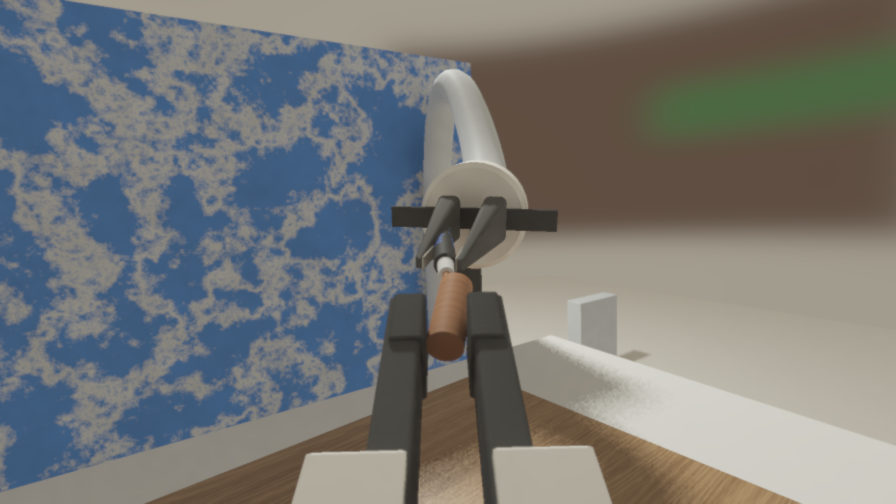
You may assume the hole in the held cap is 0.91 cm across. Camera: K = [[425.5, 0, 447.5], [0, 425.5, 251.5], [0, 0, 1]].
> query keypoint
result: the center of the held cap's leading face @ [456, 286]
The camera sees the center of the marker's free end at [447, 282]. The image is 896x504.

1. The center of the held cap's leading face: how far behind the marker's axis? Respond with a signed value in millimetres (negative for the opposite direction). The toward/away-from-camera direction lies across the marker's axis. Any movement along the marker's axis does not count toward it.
-1.7
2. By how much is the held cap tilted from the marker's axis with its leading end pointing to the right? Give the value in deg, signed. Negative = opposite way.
+11
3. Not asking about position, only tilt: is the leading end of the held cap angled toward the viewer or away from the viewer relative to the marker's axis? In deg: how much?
Toward, 15 deg
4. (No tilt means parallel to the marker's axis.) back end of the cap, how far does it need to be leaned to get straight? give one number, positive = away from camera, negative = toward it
-15°
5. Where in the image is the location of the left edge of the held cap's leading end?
[440, 286]
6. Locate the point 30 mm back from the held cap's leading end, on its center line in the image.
[446, 339]
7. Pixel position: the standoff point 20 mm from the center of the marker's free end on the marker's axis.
[448, 300]
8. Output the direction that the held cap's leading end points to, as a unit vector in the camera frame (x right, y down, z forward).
[0.12, -0.50, 0.85]
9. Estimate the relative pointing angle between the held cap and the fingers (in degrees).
8 deg
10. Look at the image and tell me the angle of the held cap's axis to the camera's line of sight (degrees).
36 deg
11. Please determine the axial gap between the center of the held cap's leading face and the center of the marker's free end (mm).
10.4 mm
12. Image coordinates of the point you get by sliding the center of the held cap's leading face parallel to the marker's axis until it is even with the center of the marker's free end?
[454, 277]
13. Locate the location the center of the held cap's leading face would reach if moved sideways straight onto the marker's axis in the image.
[447, 291]
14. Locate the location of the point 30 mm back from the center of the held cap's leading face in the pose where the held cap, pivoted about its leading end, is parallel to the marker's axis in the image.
[461, 318]
